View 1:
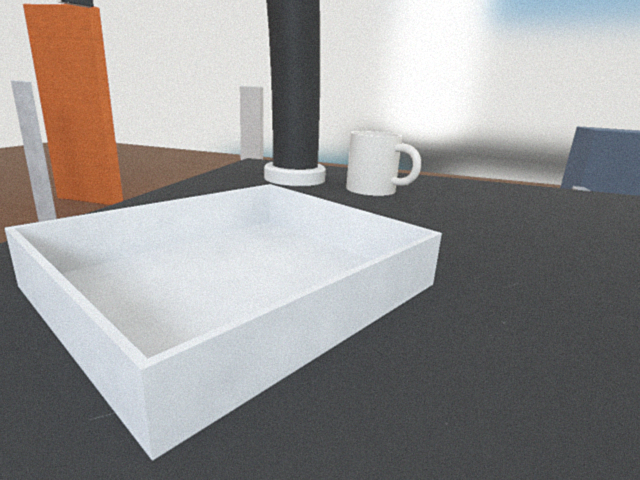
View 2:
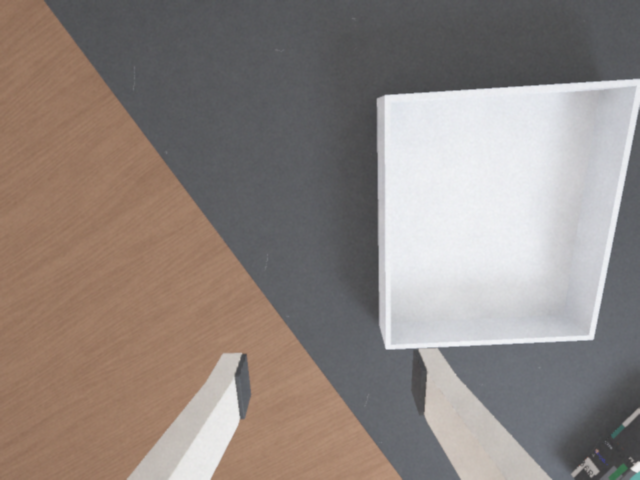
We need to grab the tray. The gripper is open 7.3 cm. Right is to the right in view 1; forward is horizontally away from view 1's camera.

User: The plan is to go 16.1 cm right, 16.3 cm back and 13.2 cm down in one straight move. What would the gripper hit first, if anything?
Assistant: Nothing
